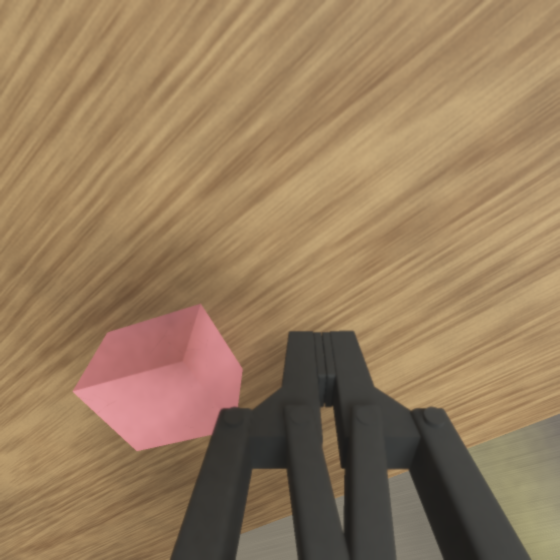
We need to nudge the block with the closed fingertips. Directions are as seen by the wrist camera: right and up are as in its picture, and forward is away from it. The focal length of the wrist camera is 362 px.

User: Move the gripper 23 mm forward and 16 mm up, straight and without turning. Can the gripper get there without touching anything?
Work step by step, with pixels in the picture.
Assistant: Path of the gripper's tip: (320, 347) to (314, 293)
Height above the table: 18 mm to -10 mm
After 19 mm, a finger hits the table at (318, 294).
Answer: No.
